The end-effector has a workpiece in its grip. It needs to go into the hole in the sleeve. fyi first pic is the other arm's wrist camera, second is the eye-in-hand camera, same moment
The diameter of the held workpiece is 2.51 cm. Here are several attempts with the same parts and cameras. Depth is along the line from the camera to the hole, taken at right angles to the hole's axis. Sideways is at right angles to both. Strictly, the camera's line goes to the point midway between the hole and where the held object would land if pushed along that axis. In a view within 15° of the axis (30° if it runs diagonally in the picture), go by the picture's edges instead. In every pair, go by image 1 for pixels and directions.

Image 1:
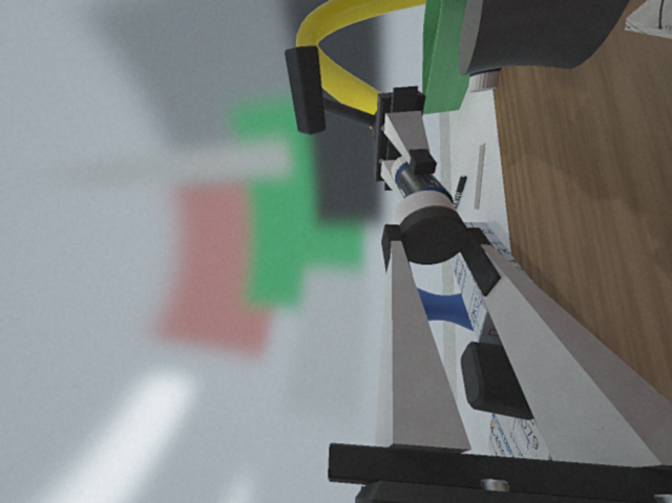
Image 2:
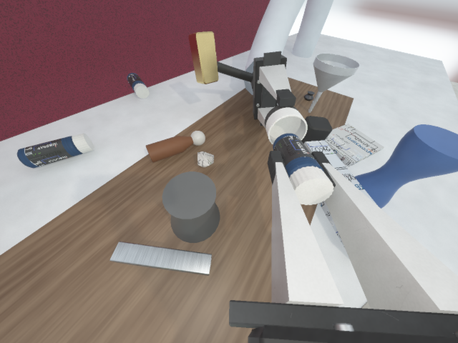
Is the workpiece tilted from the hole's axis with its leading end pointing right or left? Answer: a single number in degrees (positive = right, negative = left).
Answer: +5
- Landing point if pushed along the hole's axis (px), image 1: (437, 214)
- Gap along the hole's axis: 5.7 mm

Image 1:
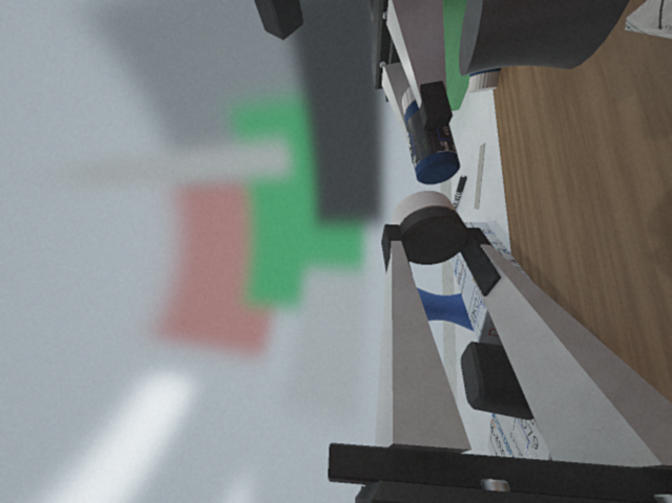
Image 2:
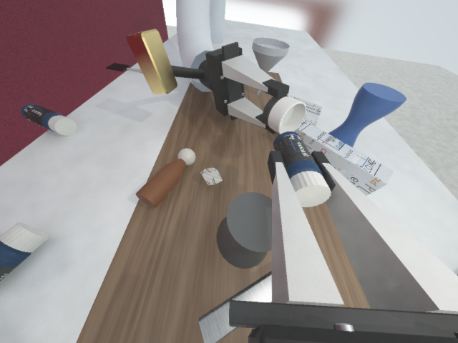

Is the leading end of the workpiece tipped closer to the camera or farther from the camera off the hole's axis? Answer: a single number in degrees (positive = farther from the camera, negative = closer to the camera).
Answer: +30

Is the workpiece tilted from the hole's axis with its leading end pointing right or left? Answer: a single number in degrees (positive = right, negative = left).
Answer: -13
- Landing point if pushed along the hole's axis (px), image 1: (445, 186)
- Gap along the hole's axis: 14.2 mm

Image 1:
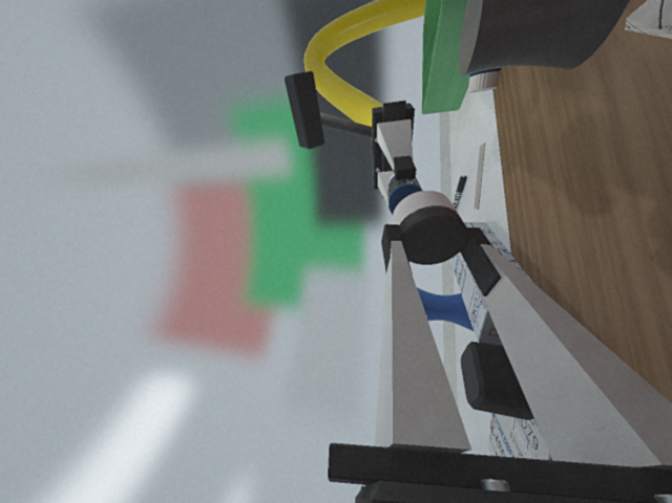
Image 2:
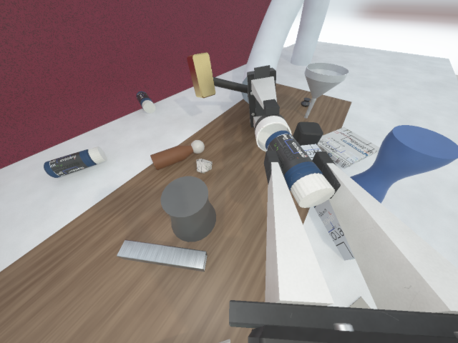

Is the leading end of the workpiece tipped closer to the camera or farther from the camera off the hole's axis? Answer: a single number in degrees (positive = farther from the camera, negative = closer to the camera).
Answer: -16

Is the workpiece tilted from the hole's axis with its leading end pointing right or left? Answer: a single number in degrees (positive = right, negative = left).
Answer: -1
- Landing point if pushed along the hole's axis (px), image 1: (411, 216)
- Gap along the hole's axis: 14.4 mm

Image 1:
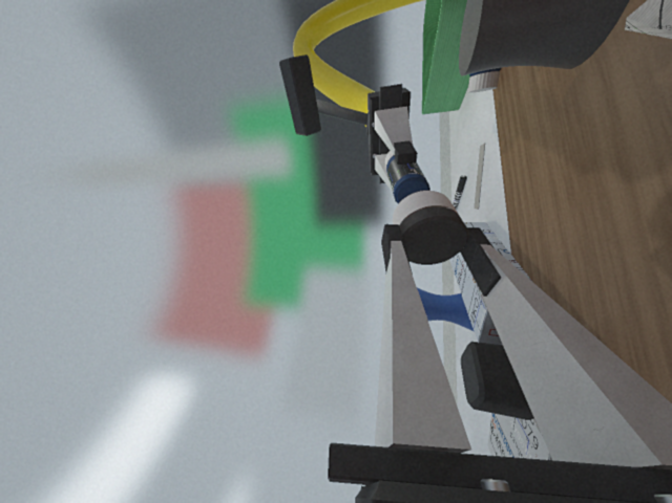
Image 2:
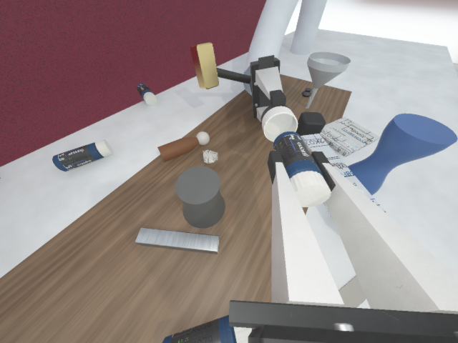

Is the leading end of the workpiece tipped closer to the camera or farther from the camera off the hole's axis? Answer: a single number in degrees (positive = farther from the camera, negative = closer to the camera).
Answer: 0

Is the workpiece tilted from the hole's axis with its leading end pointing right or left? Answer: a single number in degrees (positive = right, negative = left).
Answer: 0
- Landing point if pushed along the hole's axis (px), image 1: (421, 215)
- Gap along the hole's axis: 26.4 mm

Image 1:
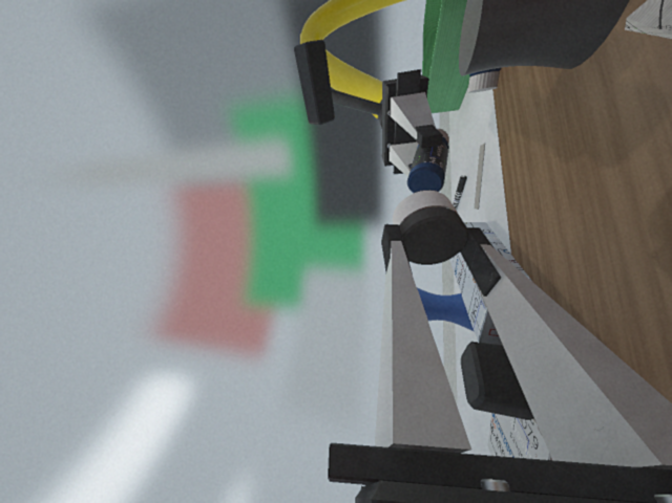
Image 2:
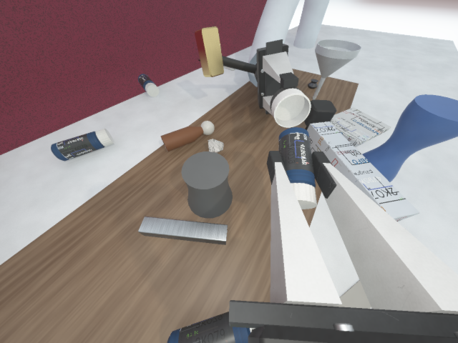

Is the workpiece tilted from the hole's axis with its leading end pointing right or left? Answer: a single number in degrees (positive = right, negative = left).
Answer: -20
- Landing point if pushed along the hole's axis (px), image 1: (437, 207)
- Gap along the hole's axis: 31.0 mm

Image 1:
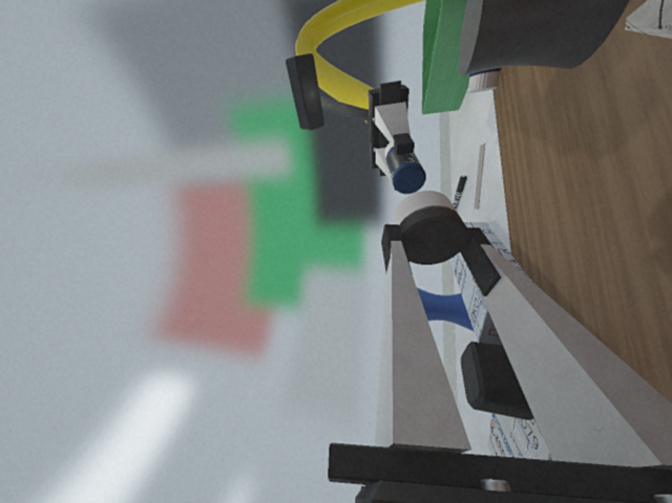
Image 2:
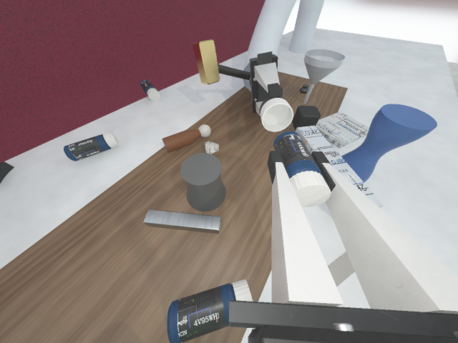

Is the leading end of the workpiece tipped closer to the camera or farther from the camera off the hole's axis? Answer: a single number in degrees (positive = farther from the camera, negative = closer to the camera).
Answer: 0

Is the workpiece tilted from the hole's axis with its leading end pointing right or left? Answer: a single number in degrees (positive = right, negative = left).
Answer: 0
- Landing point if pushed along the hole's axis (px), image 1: (425, 215)
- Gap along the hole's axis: 46.3 mm
